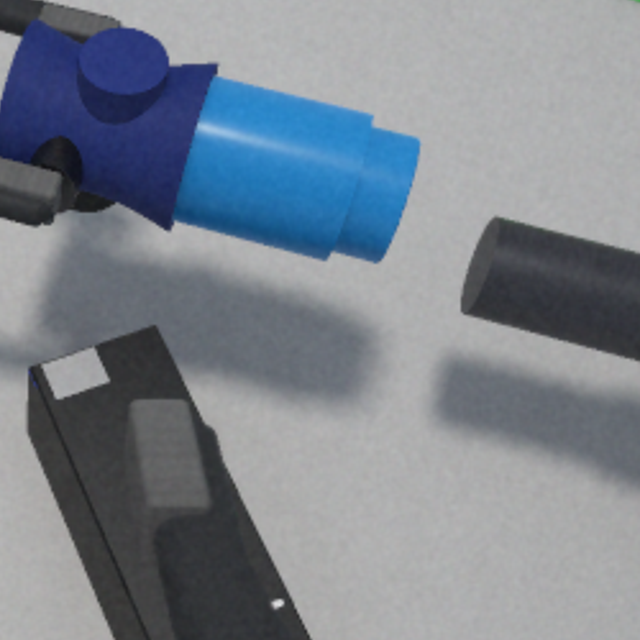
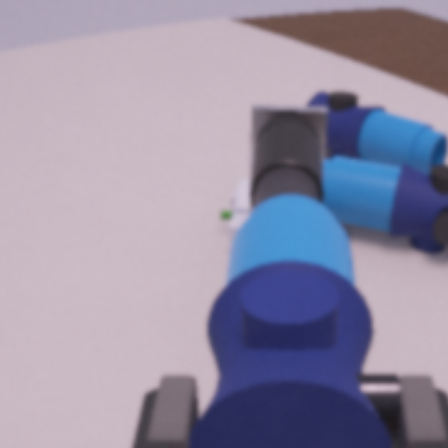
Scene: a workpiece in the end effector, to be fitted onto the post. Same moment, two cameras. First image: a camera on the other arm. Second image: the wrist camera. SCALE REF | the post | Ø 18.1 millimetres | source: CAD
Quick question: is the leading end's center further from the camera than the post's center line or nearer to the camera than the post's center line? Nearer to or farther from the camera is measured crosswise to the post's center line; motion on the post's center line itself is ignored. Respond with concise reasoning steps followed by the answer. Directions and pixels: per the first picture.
The first picture: leading end at (398, 201), post at (479, 265)
The second picture: leading end at (290, 240), post at (285, 251)
Let g be the gap along the axis, d the offset away from the first picture's camera, and s the offset downward in the first picture
s ≈ -7.1 mm
In the first picture it looks 15.7 mm out along the axis: 0.98 g + 0.19 d = 15.7
In the second picture it looks 1.1 mm across the axis (right is positive): -0.62 d + 0.78 s = 1.1
Solving: g = 18.1 mm, d = -10.7 mm
Answer: Nearer

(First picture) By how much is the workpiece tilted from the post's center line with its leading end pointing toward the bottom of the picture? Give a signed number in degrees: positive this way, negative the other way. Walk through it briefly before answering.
Leading end at (398, 201)
50 mm back along its center line: (117, 129)
If it were straight, that would be at (117, 129)
The difference has a component of 0.0 px toward the top of the picture
At about 5.75 px/mm, that's 0.0 / 5.75 = 0.0 mm
Its rear end leans asin(0.0 / 50) = 0° that way
Answer: 0

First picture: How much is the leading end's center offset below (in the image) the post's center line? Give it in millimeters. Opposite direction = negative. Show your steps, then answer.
Leading end at (398, 201), post at (479, 265)
Gap along the axis ≈ 18.0 mm
Pushed straight on, it lands at (505, 228)
Its miss has a component of 42.2 px toward the top of the picture
Scale that way ≈ 5.9 px/mm
Offset = 42.2 / 5.9 = 7.2 mm
Answer: -7.2
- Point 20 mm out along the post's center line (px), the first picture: (367, 236)
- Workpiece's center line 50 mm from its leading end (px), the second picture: (289, 381)
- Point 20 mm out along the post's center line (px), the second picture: (284, 293)
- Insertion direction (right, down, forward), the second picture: [0.00, -0.61, 0.79]
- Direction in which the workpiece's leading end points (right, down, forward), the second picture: [0.00, -0.61, 0.79]
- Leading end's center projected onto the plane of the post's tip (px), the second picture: (291, 205)
